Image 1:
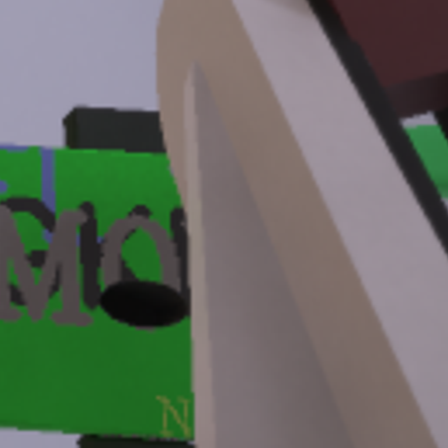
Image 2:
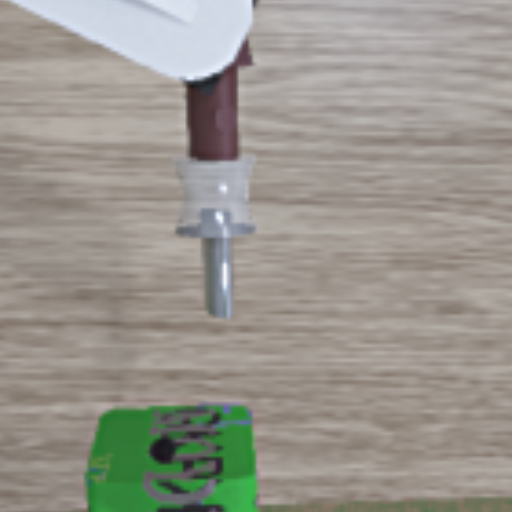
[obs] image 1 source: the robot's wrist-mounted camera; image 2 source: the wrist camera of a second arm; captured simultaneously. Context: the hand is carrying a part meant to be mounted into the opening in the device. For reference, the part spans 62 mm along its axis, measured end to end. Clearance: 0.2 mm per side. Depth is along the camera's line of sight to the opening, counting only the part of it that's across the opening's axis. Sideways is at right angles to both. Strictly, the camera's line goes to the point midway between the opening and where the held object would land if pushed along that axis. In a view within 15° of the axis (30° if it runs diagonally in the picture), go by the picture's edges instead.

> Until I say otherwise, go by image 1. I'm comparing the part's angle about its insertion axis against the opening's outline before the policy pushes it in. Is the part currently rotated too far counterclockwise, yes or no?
Yes.
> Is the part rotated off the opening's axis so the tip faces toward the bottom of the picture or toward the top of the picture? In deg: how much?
1° down
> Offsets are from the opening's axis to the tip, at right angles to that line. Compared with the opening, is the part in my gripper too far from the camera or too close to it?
It's too far from the camera.
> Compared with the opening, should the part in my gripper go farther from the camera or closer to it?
It should go closer to the camera.
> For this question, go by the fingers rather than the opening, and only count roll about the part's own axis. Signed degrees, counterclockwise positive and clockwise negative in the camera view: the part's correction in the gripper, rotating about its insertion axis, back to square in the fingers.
-13°
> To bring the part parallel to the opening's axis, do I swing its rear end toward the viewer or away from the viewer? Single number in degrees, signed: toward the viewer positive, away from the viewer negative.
-3
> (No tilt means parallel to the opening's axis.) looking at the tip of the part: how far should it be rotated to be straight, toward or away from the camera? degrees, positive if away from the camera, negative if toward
-3°
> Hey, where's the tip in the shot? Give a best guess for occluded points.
(214, 160)
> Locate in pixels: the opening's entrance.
(143, 303)
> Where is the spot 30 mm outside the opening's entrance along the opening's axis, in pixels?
(218, 278)
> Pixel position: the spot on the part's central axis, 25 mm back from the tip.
(282, 109)
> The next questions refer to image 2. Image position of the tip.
(219, 311)
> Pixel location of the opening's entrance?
(163, 449)
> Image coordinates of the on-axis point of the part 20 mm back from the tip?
(215, 199)
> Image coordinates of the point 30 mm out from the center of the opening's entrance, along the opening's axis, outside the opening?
(152, 303)
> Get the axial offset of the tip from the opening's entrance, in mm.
28.4
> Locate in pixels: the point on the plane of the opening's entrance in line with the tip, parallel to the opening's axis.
(224, 449)
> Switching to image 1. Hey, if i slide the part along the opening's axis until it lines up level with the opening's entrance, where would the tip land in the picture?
(146, 201)
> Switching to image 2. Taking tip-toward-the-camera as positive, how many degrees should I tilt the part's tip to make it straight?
-3 degrees
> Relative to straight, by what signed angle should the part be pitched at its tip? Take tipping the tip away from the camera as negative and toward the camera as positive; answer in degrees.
-3°
